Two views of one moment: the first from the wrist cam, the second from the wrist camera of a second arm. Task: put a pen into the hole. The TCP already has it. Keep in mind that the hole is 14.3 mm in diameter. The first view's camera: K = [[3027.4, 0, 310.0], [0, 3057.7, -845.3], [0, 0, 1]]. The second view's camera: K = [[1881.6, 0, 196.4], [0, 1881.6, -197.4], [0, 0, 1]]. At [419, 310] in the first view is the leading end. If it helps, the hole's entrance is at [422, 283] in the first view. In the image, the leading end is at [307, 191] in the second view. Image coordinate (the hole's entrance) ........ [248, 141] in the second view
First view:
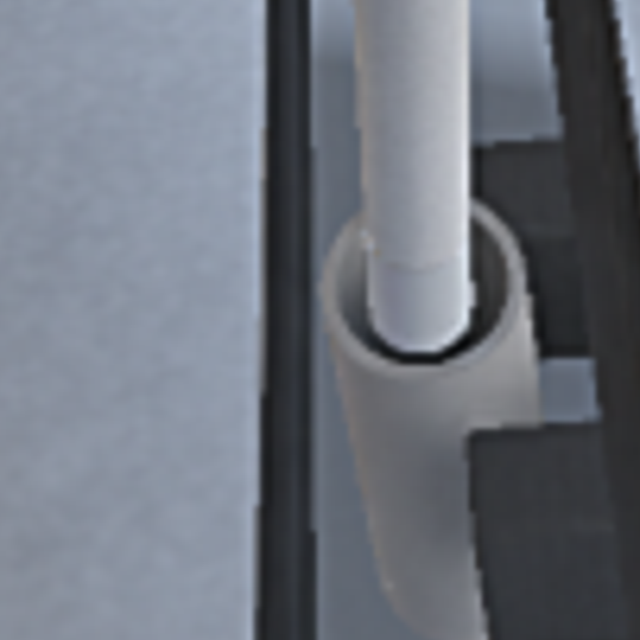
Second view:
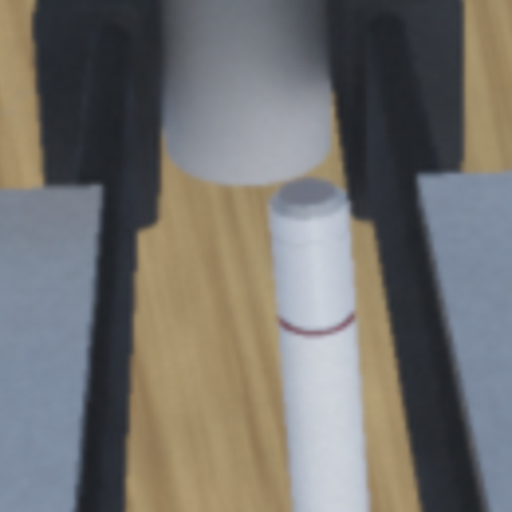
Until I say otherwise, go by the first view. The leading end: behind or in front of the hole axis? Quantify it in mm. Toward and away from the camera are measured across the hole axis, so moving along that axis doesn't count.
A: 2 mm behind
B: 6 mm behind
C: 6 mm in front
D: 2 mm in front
C
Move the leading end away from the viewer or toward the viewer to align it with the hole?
away
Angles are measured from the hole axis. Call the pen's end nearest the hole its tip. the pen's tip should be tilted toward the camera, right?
yes
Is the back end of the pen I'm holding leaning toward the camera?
Yes.
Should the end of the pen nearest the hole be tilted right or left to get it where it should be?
right
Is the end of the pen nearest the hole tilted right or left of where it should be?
left
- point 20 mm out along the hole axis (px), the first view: [398, 143]
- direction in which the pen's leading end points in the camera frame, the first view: [0.04, 0.74, 0.67]
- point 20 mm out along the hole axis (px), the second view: [253, 309]
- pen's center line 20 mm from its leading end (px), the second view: [320, 365]
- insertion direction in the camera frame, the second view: [-0.04, -0.94, -0.34]
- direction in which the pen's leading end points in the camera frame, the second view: [-0.08, -0.96, -0.27]
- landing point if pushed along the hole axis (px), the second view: [306, 139]
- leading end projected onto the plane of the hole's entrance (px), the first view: [426, 350]
